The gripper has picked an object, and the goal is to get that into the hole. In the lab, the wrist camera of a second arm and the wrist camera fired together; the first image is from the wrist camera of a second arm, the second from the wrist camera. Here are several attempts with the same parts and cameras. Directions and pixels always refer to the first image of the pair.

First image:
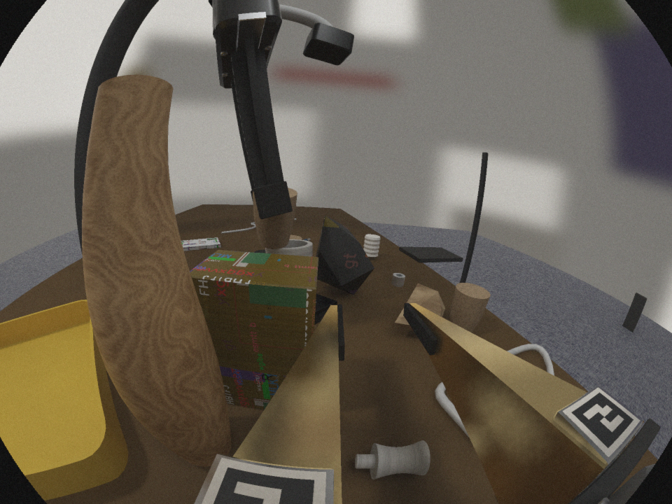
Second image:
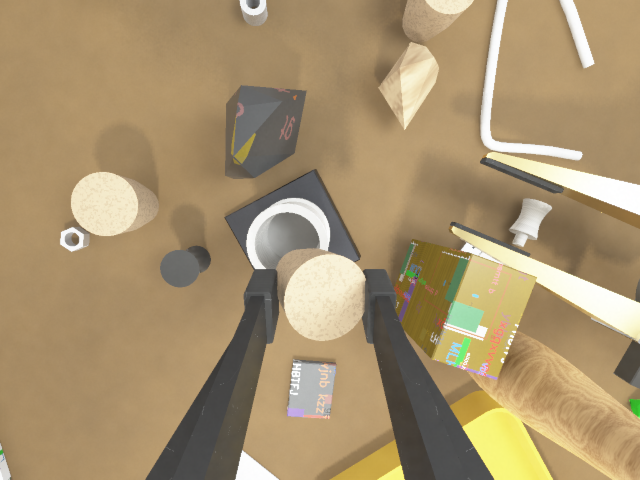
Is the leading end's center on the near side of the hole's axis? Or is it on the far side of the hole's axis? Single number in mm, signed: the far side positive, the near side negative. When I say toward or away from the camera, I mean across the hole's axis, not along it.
-8.2

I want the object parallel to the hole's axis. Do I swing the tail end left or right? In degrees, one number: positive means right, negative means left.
-3

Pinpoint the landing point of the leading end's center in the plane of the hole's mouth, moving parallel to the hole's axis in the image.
x=274, y=246

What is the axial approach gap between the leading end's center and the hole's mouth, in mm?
3.8 mm

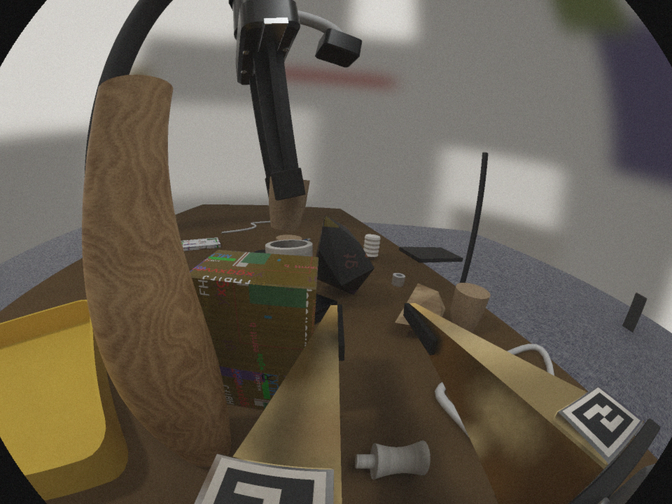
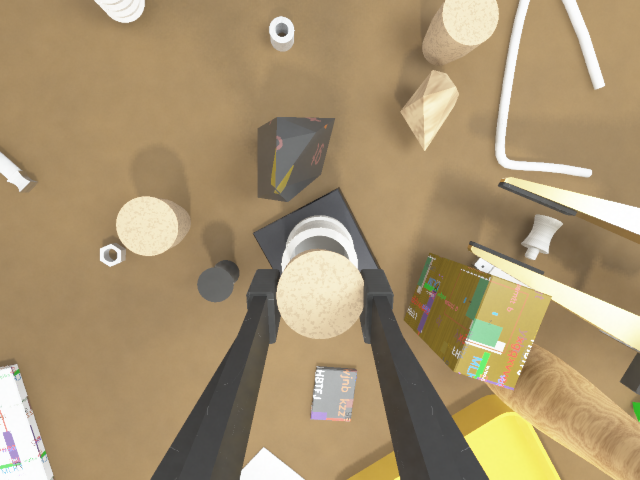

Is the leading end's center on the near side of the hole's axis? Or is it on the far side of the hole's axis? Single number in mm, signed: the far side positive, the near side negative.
2.5

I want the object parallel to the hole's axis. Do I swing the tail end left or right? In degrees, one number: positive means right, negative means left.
-7

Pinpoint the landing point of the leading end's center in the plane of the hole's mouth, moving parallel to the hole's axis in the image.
x=285, y=243

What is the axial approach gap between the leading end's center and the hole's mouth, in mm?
13.5 mm

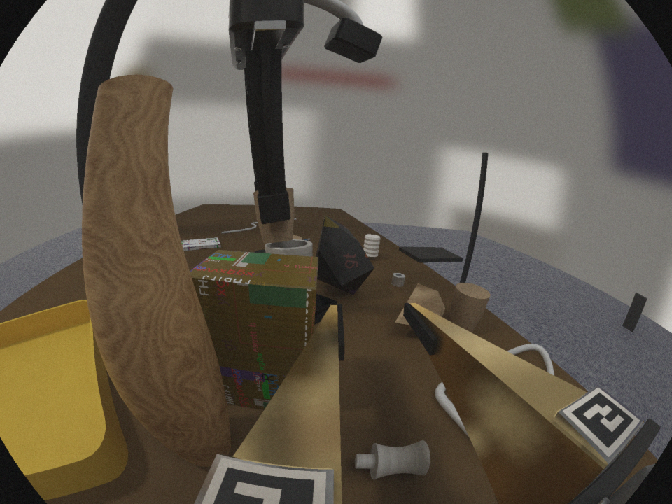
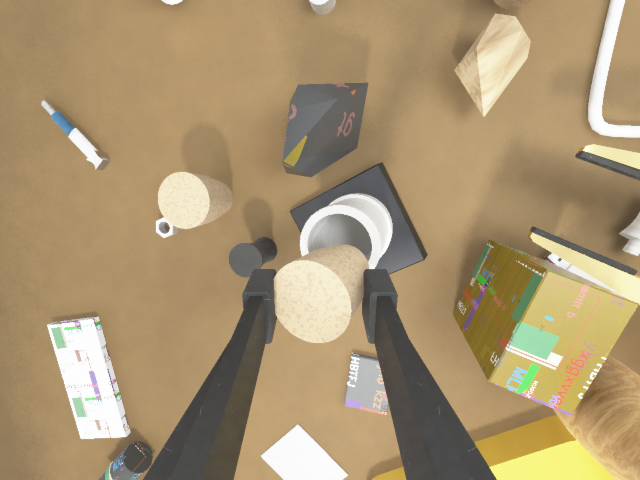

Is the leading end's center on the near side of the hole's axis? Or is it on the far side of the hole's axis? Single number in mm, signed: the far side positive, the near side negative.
-5.5

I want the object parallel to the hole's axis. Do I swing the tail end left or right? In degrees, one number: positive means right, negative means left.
4

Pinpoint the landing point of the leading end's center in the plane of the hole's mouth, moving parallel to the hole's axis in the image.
x=278, y=245

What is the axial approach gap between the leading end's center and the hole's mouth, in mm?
3.5 mm

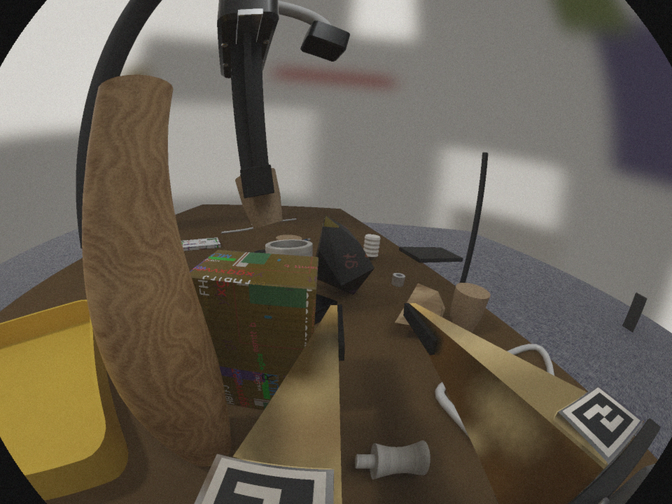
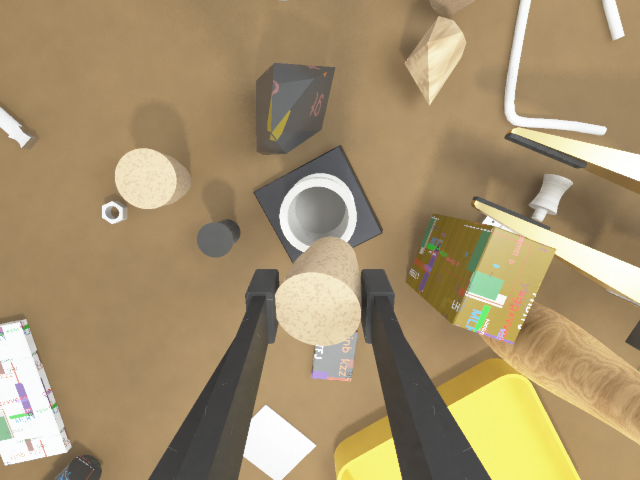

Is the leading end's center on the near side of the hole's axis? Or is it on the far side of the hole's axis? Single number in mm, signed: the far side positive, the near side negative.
-9.6

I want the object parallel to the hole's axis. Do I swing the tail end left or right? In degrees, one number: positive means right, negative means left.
14

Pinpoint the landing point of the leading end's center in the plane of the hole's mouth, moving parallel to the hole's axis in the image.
x=269, y=246

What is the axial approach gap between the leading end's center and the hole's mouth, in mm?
17.6 mm

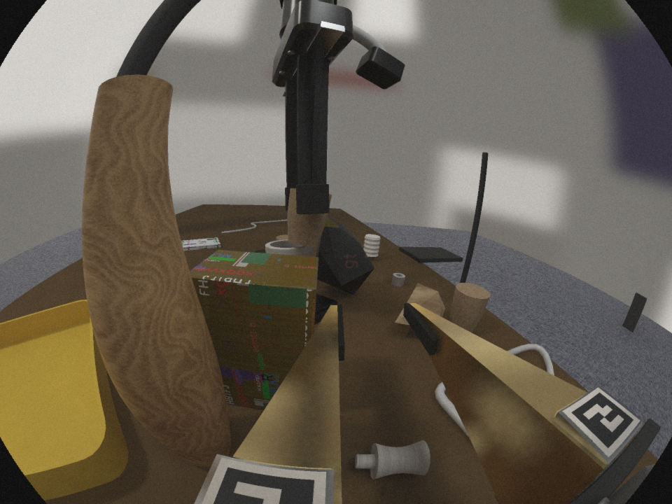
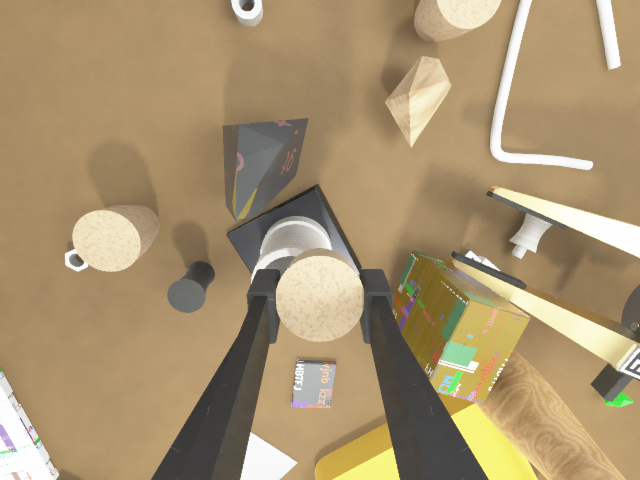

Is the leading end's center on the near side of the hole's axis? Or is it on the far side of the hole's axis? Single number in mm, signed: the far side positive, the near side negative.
-12.1

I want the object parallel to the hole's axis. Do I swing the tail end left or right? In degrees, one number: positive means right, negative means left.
-9

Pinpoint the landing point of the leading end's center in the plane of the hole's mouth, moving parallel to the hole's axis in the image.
x=303, y=246

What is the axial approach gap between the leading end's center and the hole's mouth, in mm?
2.3 mm

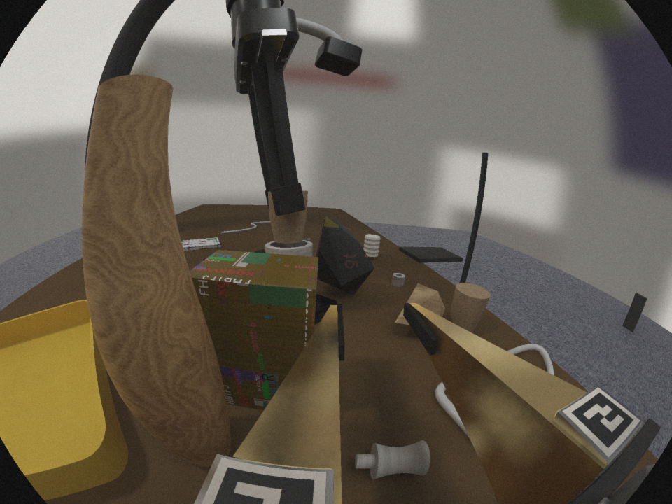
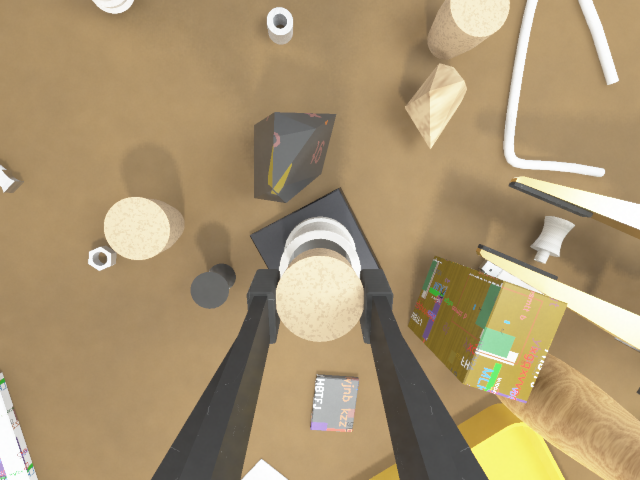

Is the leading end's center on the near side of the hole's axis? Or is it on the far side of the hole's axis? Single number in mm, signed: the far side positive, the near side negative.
0.0

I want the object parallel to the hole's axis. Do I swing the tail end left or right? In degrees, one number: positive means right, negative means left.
0

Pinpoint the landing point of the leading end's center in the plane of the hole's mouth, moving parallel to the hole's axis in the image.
x=288, y=243

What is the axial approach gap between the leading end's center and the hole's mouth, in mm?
2.6 mm
